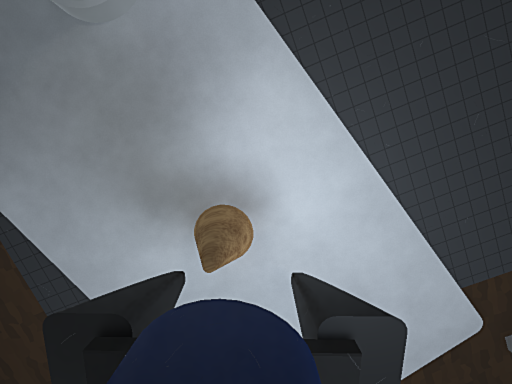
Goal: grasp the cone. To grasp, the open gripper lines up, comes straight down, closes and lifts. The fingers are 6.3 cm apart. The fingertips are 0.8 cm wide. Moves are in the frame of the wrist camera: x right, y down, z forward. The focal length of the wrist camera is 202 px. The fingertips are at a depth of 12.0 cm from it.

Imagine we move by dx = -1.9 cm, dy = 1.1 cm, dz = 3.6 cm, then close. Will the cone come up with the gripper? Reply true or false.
false

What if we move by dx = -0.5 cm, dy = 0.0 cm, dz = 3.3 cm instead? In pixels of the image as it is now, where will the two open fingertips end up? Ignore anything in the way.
(193, 259) and (276, 260)

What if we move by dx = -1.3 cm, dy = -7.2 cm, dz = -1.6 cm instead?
(148, 150) and (270, 152)

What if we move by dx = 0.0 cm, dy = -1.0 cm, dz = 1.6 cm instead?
(193, 253) and (287, 254)

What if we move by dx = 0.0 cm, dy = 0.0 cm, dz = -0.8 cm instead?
(180, 283) and (293, 284)

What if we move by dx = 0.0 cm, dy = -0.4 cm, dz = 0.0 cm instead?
(185, 269) and (291, 271)

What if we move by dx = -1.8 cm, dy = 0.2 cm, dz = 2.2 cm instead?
(170, 266) and (259, 267)

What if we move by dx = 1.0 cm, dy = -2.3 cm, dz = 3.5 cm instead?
(214, 228) and (296, 229)
